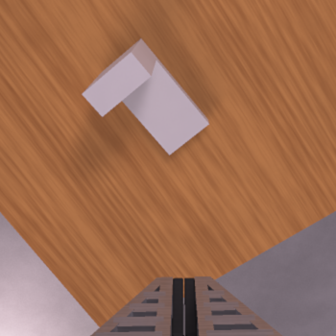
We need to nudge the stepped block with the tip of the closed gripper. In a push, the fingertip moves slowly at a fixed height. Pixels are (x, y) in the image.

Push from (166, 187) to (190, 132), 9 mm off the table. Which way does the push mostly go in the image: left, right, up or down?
up

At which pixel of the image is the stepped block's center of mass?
(138, 86)

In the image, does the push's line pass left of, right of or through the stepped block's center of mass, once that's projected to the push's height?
Right of it

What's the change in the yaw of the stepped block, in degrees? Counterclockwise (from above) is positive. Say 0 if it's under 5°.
19
